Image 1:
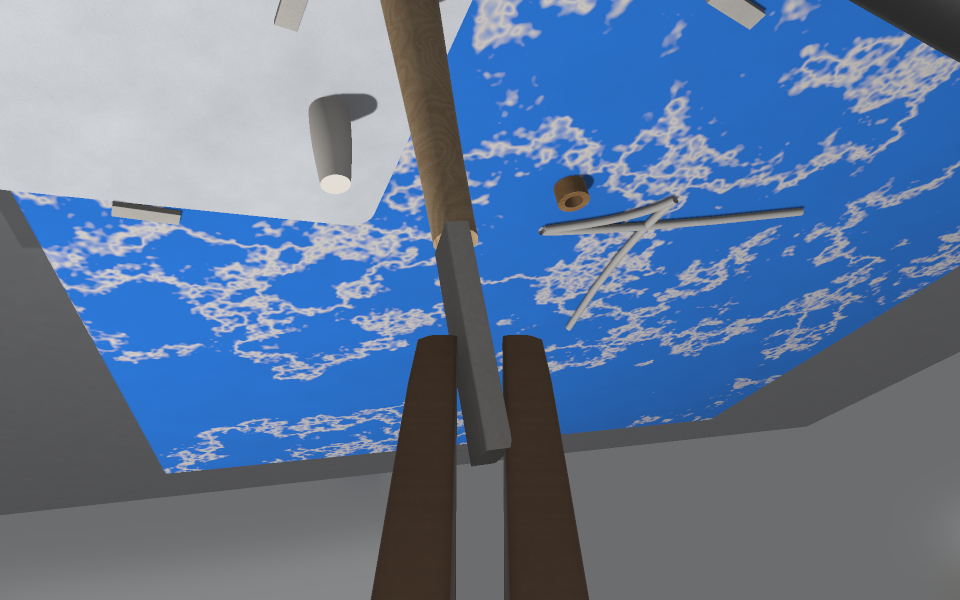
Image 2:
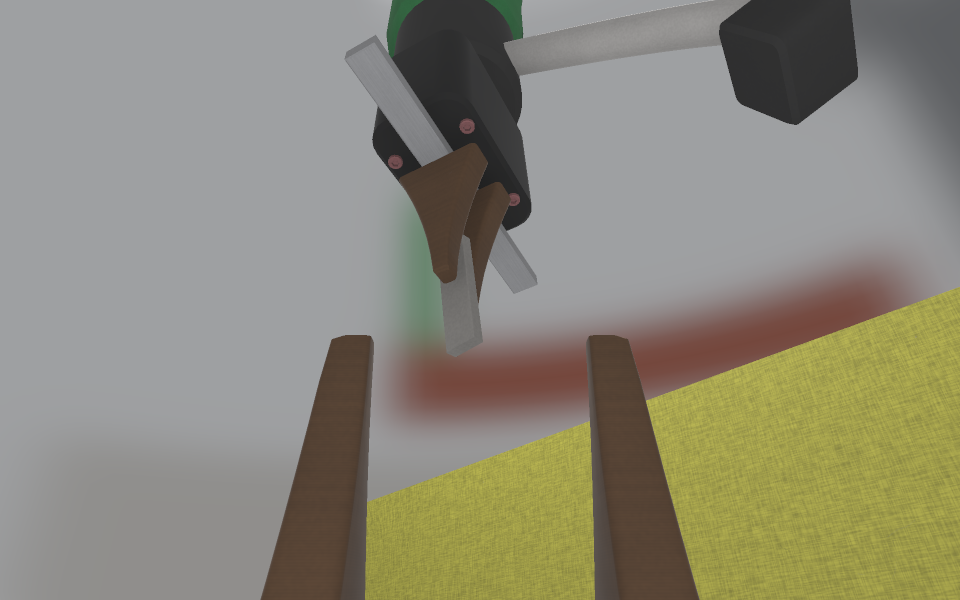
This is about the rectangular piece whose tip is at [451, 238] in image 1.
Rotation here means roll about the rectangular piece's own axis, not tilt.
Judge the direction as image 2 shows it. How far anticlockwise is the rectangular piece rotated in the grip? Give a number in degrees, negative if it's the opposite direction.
13.5
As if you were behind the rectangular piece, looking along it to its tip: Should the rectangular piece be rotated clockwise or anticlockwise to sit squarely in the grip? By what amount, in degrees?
13.5 deg anticlockwise
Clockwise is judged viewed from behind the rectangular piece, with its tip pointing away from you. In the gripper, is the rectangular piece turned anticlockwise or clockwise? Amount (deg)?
13.5 deg clockwise
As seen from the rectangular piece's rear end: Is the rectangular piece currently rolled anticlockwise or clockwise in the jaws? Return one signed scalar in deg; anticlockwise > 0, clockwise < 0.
-13.5
